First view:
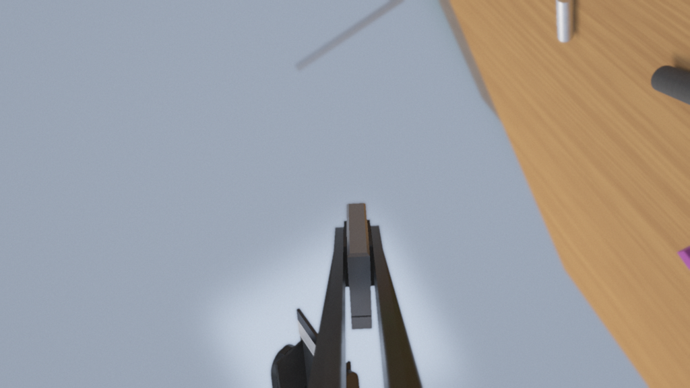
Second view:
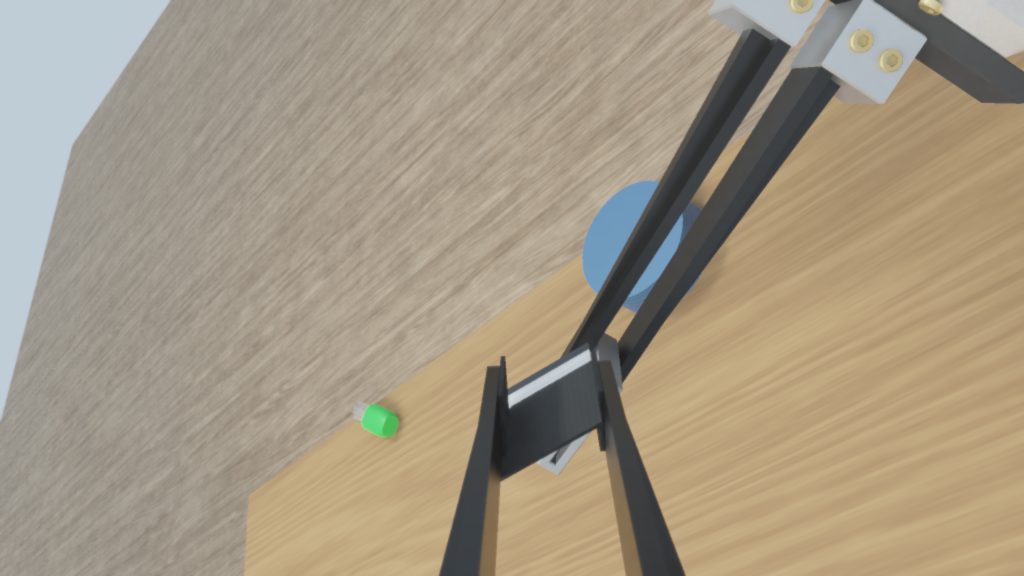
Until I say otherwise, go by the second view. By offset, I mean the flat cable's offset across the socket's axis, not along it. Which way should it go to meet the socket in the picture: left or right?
Right
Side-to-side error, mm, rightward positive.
-8 mm
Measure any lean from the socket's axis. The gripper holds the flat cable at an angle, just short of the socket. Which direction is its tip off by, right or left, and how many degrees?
Left, 3 degrees
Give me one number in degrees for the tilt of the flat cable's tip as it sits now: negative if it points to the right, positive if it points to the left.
+3°
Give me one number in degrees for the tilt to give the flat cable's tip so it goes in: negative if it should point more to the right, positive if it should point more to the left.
-3°
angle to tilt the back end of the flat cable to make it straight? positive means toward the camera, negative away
-4°
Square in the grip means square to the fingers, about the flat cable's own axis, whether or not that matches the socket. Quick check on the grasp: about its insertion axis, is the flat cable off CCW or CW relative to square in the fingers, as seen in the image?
CCW
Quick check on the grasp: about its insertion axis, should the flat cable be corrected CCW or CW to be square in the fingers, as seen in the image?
CW
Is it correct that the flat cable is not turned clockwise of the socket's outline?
No
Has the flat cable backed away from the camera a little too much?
No
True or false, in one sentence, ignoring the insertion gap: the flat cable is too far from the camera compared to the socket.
False, it is not too far from the camera.
